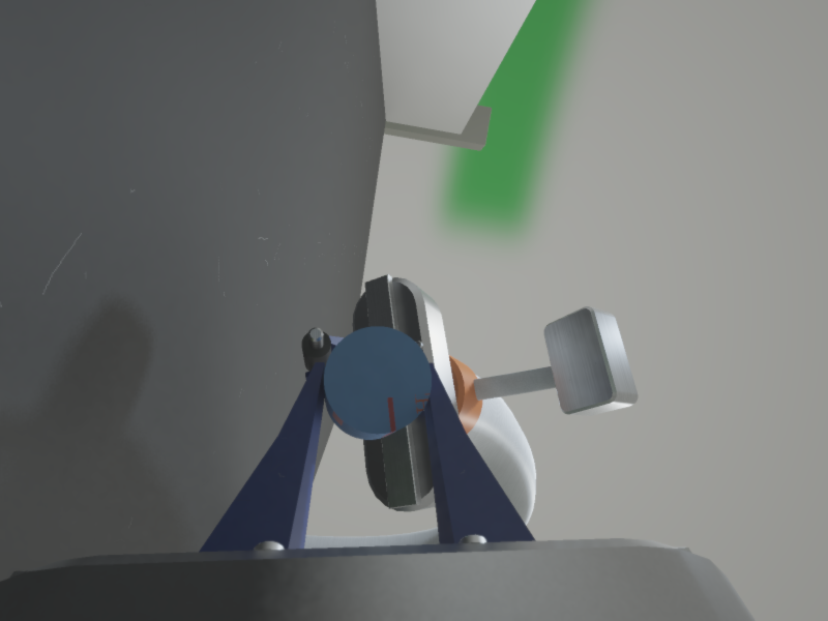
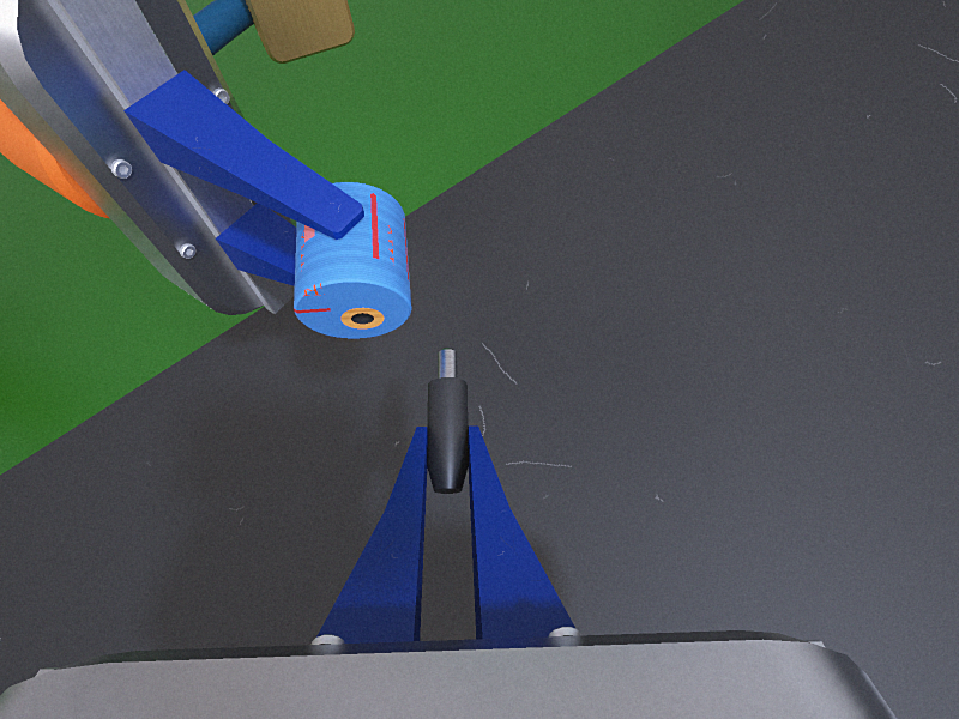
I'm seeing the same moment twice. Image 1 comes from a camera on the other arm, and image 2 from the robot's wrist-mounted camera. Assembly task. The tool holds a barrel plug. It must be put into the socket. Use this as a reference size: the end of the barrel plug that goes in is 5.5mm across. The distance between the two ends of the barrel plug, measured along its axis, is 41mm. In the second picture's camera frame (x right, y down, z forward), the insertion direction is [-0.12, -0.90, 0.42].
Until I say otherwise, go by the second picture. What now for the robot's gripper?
Tilt the barrel plug's tail end 5° right, pivoting on its tip. Shift the barrel plug 23 mm left and 13 mm towards the camera. Then push it straight in.
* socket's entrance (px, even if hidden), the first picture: x=359, y=390
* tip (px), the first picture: x=315, y=333
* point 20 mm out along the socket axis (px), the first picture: x=356, y=398
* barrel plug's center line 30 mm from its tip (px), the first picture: x=317, y=358
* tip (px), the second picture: x=447, y=350
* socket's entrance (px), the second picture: x=362, y=318
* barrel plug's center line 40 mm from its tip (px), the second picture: x=447, y=486
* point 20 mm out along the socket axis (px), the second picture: x=364, y=386
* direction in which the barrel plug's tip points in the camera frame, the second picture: [-0.03, -0.90, 0.43]
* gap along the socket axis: 5 mm
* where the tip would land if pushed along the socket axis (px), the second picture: x=446, y=335
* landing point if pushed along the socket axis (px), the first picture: x=315, y=329
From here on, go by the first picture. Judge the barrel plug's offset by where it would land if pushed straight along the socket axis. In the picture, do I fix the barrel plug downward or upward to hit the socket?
Fix it downward in the picture.
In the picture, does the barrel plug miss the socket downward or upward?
It misses upward in the picture.
